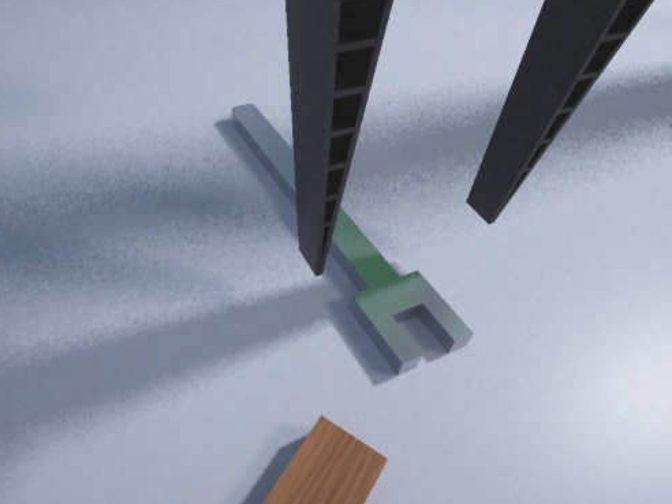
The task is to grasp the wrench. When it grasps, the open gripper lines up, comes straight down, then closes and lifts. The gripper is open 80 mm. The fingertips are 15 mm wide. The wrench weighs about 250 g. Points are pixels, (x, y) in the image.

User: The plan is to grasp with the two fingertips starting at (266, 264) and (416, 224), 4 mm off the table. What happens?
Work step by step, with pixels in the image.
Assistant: Way in: clear.
The fingers overlap it by 5 mm from their tips.
Width at the pads: 16 mm
Once gripped, the pads press on it head-on.
Weight: about 250 g
Center of mass: (325, 217), 19 mm horizontally from the middle of where it's gripped
The pads can hold that.
Answer: It's held firmly, and lifts cleanly.
